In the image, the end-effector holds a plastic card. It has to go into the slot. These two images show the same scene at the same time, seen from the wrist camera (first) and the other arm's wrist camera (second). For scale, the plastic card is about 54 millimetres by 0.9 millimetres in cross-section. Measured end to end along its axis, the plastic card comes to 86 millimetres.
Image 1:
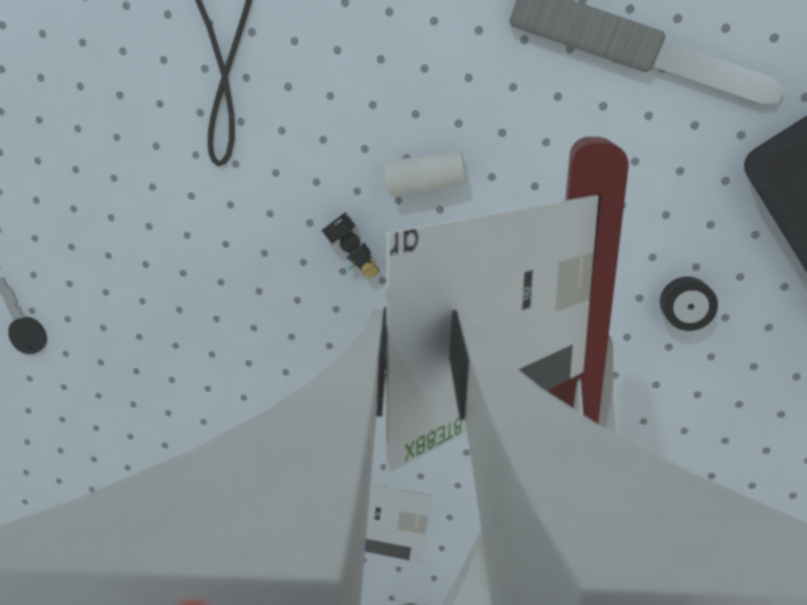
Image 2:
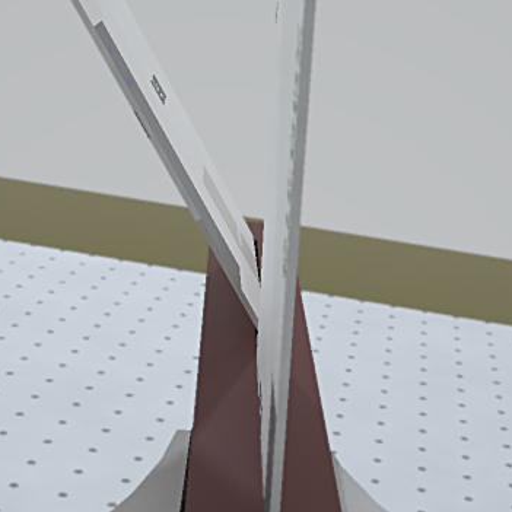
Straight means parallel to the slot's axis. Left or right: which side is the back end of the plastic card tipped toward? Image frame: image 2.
Left

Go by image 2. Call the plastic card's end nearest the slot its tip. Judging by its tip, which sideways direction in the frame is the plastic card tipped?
Right

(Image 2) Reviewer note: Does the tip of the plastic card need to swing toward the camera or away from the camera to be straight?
The tip needs to swing 2° toward the camera.

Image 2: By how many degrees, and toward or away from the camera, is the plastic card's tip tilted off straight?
2 degrees, away from the camera.
